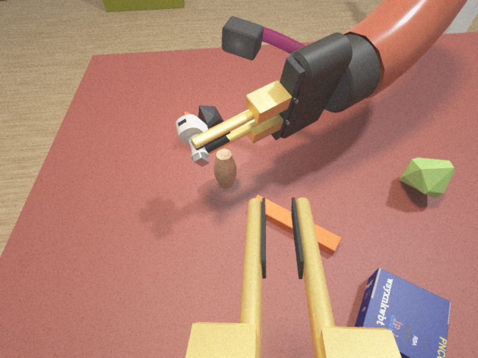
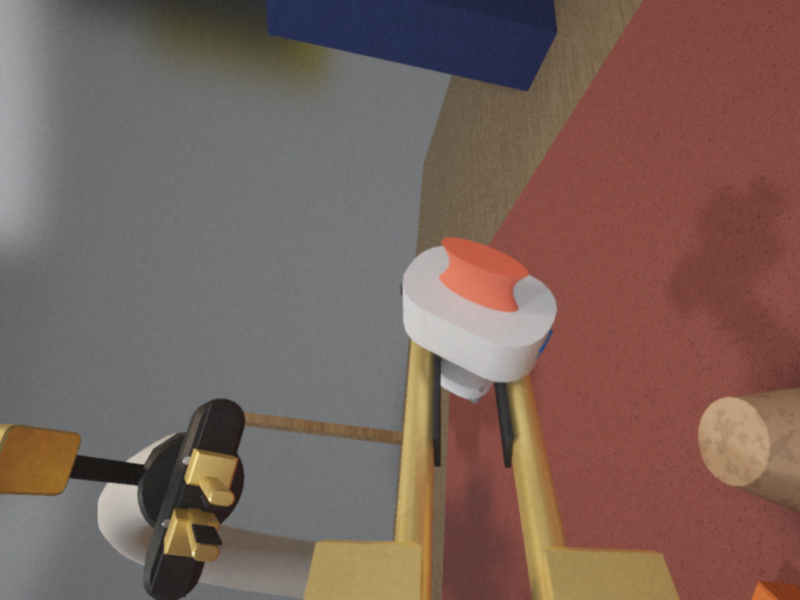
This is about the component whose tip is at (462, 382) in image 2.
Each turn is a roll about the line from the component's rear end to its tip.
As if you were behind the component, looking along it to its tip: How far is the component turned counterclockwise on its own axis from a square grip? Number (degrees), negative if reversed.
-29
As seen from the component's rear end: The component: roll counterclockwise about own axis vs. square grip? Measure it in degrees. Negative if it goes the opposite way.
-29
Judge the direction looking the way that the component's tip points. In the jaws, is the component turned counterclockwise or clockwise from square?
clockwise
